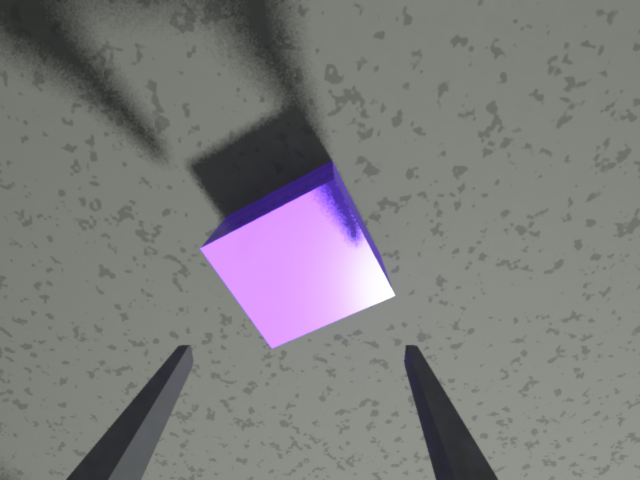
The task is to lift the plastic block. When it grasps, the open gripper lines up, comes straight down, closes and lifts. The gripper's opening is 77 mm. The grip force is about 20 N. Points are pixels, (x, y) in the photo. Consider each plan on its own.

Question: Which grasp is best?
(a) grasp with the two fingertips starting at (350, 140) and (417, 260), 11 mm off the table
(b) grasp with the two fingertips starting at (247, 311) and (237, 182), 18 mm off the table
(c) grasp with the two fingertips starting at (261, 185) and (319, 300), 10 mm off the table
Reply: (c)

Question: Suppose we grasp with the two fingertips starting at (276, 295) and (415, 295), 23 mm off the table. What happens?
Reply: A finger hits the plastic block on the way in.

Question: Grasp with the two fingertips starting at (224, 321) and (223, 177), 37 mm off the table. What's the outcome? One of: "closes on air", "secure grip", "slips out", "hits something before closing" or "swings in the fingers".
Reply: slips out
